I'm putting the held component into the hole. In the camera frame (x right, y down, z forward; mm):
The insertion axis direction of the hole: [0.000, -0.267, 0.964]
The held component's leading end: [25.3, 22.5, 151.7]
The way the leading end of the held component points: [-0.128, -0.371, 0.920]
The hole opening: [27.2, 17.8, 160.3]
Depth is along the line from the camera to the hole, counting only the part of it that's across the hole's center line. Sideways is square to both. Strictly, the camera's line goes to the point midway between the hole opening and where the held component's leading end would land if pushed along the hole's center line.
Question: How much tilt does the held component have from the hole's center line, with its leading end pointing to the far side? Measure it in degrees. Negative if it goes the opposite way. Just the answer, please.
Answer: -9
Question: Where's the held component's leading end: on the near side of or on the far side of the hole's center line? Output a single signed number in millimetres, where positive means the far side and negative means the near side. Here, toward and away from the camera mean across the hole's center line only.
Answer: 1.3
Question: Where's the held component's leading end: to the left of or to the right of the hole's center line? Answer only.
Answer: left
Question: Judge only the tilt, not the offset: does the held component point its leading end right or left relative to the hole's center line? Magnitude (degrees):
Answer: 4 degrees left
